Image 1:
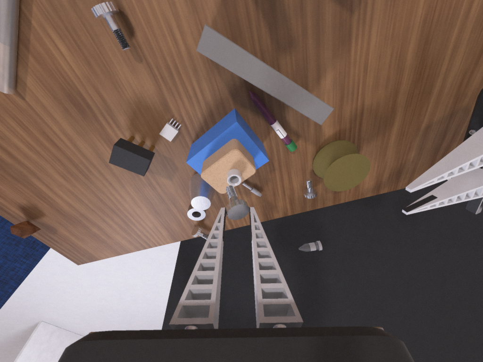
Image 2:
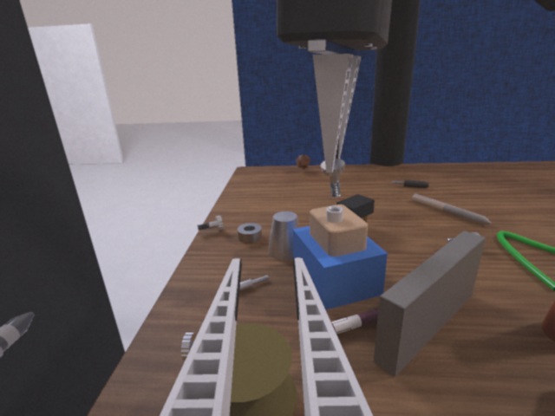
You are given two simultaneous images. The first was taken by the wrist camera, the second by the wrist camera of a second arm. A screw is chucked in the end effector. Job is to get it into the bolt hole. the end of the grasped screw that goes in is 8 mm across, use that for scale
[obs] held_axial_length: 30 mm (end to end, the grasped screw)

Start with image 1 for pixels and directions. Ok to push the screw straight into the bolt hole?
No. Tilt the screw's rear end 12° left and 4° toward the camera, pivoting on its tip. Move the screw 4.7 mm right. Then push it straight in.
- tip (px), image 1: (229, 188)
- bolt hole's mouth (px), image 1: (234, 180)
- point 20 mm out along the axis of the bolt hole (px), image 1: (235, 194)
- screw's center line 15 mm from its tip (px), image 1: (233, 199)
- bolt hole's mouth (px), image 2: (334, 209)
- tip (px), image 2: (335, 195)
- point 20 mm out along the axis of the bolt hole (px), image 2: (335, 186)
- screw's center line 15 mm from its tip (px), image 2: (334, 179)
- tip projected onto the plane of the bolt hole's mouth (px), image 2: (335, 206)
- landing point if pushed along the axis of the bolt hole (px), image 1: (229, 181)
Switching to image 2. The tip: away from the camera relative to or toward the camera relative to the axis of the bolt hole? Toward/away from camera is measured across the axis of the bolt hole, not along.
away
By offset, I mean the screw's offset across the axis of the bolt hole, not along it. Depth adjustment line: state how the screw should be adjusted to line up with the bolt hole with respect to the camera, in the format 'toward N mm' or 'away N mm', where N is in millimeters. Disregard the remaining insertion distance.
toward 4.6 mm
